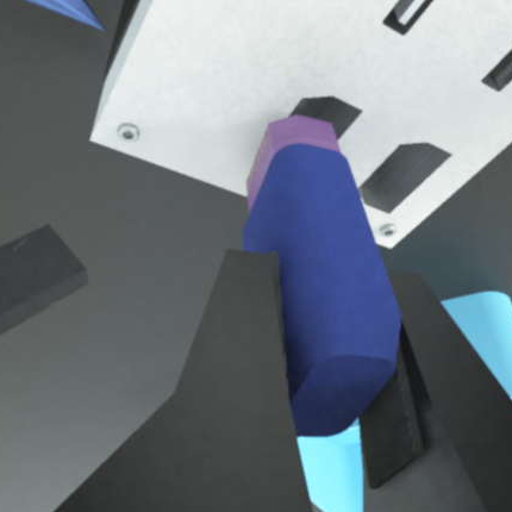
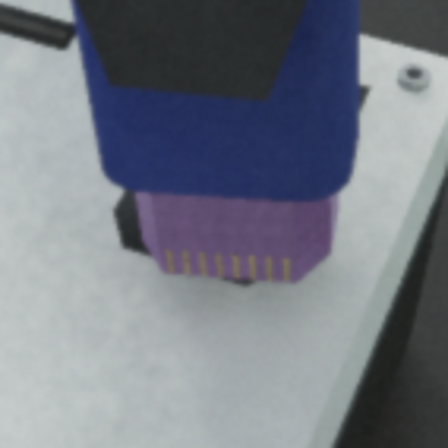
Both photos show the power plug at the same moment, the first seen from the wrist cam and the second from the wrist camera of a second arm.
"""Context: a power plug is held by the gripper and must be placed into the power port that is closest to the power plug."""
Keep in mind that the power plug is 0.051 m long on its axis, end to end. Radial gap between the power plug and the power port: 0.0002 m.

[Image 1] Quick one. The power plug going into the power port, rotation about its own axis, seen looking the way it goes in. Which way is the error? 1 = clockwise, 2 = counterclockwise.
2
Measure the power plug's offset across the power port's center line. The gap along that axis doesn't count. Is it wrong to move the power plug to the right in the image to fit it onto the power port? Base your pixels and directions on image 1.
No
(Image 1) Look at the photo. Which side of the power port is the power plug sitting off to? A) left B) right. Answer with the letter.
A
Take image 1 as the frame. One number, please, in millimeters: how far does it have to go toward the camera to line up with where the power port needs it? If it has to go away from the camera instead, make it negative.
+2 mm
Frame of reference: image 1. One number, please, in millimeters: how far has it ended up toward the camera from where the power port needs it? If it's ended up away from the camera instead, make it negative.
-2 mm
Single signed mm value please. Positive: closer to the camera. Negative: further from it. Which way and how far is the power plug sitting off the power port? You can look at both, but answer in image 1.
-2
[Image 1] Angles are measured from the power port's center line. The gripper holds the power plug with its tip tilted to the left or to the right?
The tip is tilted to the left.
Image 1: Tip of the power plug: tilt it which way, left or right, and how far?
4° to the right
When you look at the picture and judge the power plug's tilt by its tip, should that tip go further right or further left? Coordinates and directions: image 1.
The tip should go further right.
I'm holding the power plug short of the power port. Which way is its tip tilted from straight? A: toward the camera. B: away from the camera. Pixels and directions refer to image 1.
B
